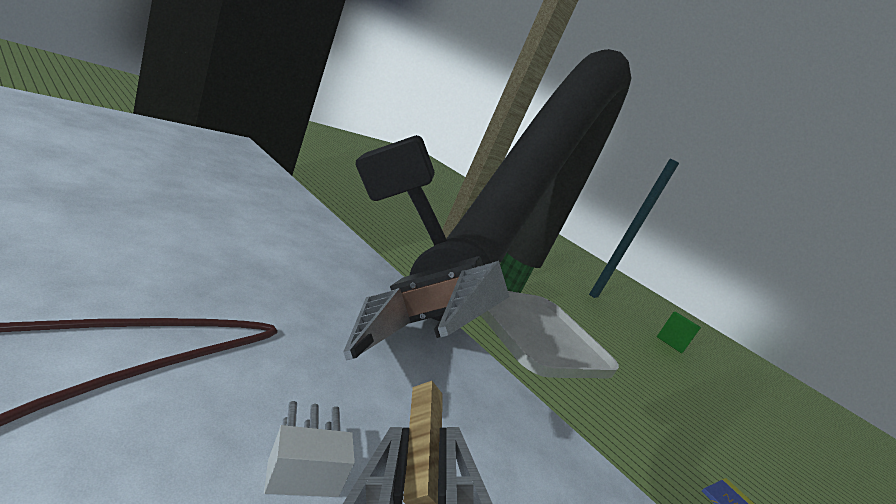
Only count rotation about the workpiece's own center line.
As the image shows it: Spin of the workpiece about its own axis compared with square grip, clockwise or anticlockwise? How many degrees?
27° anticlockwise
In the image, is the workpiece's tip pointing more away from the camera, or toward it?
Away
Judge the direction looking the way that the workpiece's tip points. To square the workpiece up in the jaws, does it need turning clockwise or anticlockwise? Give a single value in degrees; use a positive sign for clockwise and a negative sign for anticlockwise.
27
